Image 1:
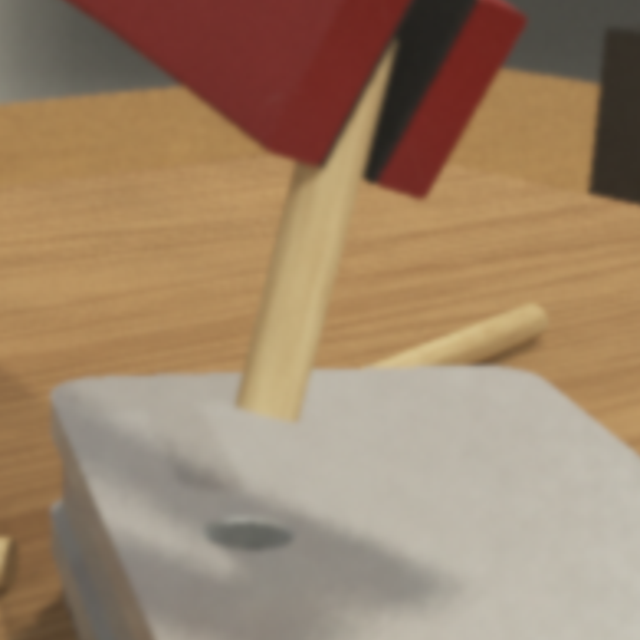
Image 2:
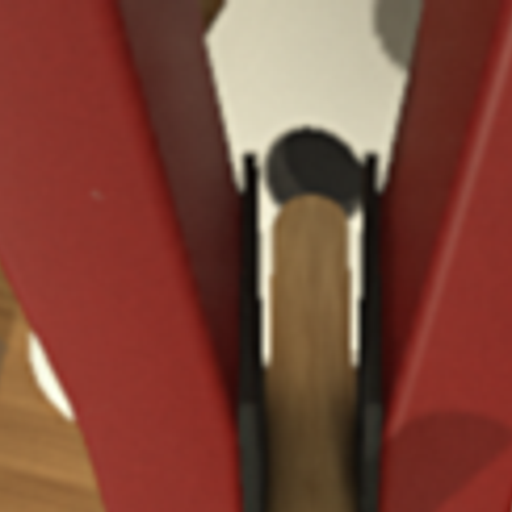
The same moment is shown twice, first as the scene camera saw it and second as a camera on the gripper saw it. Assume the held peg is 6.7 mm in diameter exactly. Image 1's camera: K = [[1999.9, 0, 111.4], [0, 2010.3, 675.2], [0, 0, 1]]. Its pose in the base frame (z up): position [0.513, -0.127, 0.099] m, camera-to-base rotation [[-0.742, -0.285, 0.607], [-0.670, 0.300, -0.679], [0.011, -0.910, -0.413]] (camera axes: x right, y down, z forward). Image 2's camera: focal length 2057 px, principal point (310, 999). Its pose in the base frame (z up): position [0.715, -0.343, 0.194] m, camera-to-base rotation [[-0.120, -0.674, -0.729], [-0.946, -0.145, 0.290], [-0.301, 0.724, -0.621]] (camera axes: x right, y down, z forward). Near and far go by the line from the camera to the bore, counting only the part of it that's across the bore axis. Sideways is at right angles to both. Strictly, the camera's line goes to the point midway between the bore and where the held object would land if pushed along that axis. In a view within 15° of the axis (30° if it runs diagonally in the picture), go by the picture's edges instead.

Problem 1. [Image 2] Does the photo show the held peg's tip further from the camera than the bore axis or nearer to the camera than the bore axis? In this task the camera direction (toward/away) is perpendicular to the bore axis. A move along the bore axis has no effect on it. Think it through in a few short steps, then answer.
Image 2: leading end at (310, 233), bore at (314, 179)
Image 1: leading end at (266, 414), bore at (248, 533)
Let g be the gap along the axis, d the offset away from image 2's camera, and s the offset to the right in image 2
s ≈ 2.2 mm
In image 2 it looks 3.7 mm out along the axis: 0.53 g + 0.85 d - 0.01 s = 3.7
In image 1 it looks 12.1 mm out along the axis: 0.94 g - 0.33 d + 0.09 s = 12.1
Solving: g = 11.6 mm, d = -2.9 mm
=> nearer

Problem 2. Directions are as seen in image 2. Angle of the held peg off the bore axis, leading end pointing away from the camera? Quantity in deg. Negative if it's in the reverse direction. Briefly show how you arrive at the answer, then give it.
Leading end at (310, 233)
30 mm back along its center line: (310, 435)
If it were straight, that would be at (190, 428)
The difference has a component of 49.9 px nearer to the camera
At about 10.64 px/mm, that's 49.9 / 10.64 = 4.7 mm
Its rear end leans asin(4.7 / 30) = 9° that way, so its leading end points further from the camera
=> 9

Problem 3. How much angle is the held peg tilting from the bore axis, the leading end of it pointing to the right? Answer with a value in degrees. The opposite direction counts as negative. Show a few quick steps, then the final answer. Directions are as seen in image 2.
Leading end at (310, 233)
30 mm back along its center line: (310, 435)
If it were straight, that would be at (190, 428)
The difference has a component of 104.6 px to the right
At about 13.52 px/mm, that's 104.6 / 13.52 = 7.7 mm
Its rear end leans asin(7.7 / 30) = 15° that way, so its leading end points to the left
=> -15

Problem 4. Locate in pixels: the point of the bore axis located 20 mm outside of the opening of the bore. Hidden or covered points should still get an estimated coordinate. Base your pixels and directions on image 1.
(256, 341)

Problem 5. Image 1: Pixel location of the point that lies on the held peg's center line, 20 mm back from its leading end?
(316, 216)

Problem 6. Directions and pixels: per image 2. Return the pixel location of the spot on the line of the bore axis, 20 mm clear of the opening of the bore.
(241, 293)

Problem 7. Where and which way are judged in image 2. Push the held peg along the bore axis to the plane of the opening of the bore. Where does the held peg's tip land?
(350, 169)

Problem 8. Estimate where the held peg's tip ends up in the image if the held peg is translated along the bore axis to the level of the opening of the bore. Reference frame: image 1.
(261, 522)

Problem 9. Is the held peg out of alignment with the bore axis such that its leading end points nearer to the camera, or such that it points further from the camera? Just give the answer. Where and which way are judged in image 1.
nearer

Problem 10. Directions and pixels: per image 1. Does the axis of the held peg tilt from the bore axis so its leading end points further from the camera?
no

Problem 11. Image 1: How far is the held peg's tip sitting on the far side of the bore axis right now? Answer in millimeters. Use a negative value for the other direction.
3.4

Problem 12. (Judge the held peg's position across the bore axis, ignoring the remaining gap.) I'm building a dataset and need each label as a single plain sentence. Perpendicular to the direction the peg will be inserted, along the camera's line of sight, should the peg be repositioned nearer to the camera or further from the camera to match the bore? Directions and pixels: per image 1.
It should be repositioned nearer to the camera.
